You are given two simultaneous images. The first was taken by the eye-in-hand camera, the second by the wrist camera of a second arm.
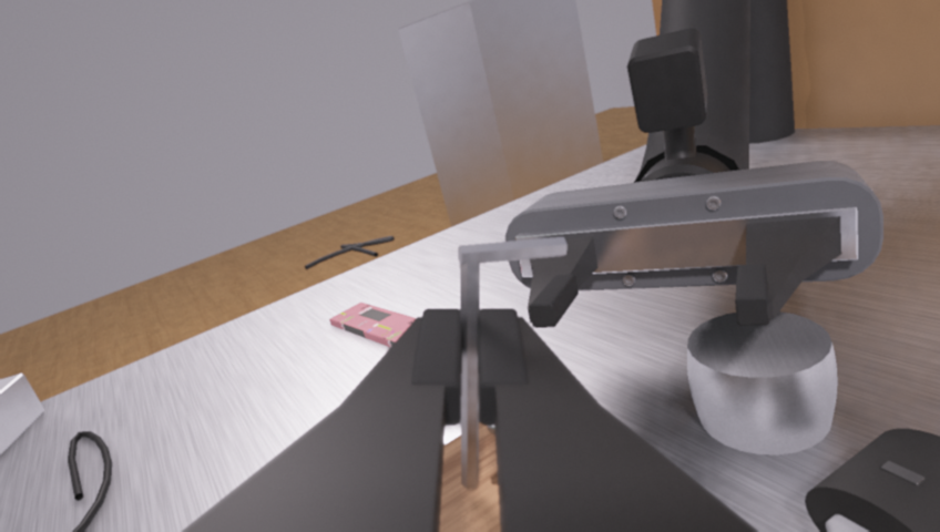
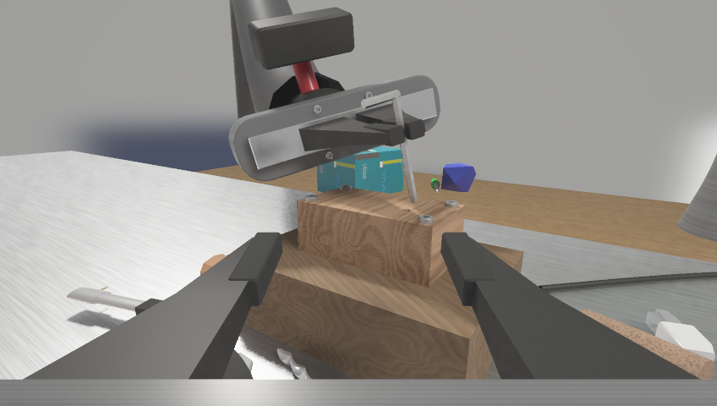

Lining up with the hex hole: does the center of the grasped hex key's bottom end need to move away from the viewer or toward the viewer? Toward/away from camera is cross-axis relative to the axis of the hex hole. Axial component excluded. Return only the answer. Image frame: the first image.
Away
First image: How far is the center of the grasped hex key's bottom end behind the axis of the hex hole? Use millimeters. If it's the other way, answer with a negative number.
-2.0
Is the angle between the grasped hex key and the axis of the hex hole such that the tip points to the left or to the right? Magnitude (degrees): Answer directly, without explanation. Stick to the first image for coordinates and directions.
Left, 14°
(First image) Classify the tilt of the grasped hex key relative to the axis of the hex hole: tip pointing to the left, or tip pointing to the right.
Left
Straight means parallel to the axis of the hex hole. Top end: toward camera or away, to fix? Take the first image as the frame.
away
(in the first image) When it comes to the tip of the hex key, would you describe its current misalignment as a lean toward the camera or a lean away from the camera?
Away
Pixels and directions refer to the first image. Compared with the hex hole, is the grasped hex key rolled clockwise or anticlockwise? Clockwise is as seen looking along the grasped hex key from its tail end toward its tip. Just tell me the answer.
Clockwise
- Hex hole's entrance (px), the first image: (500, 477)
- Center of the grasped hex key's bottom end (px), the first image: (469, 483)
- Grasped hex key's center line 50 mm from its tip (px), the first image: (469, 263)
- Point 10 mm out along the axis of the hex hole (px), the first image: (489, 440)
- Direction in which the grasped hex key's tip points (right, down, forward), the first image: [0.00, 0.93, 0.36]
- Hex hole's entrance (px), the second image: (406, 210)
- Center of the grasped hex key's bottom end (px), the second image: (414, 201)
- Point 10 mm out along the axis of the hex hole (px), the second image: (407, 189)
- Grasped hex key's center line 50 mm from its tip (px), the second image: (395, 98)
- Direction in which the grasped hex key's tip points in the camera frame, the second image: [0.21, 0.92, 0.34]
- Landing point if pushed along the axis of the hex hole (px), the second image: (413, 207)
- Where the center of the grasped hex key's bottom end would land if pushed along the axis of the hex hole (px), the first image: (472, 493)
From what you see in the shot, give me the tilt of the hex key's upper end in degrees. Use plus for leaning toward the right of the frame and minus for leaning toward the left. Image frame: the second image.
-12°
